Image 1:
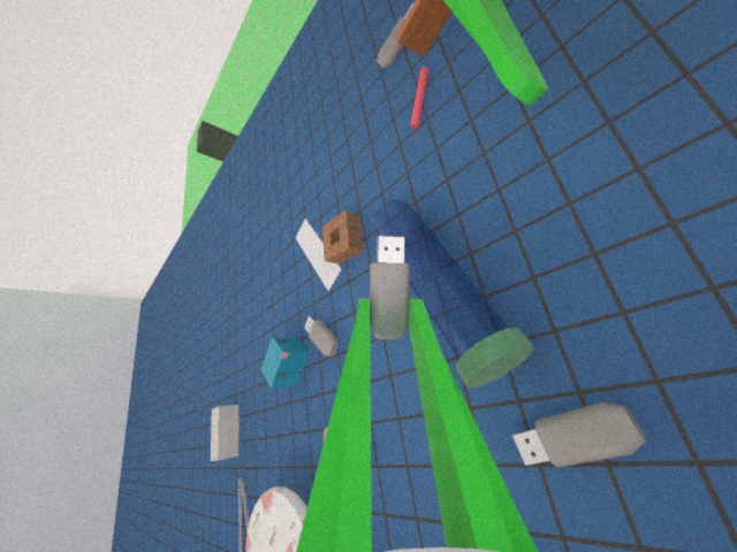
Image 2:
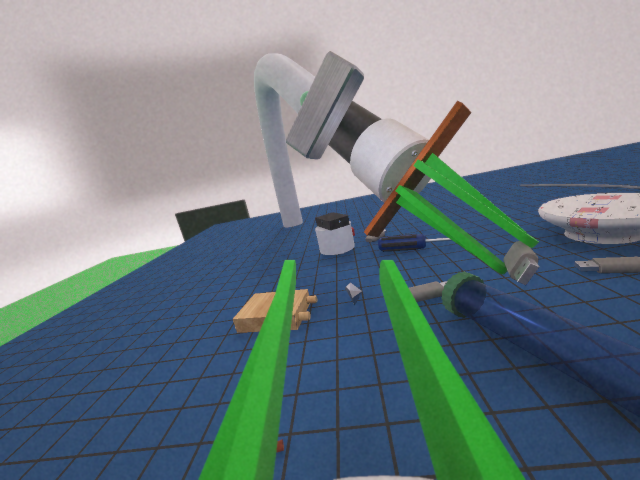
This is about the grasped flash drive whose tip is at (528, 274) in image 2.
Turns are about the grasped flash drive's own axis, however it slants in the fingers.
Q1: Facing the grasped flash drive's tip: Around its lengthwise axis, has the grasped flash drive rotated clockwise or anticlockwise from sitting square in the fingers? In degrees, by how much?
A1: 12.2° anticlockwise
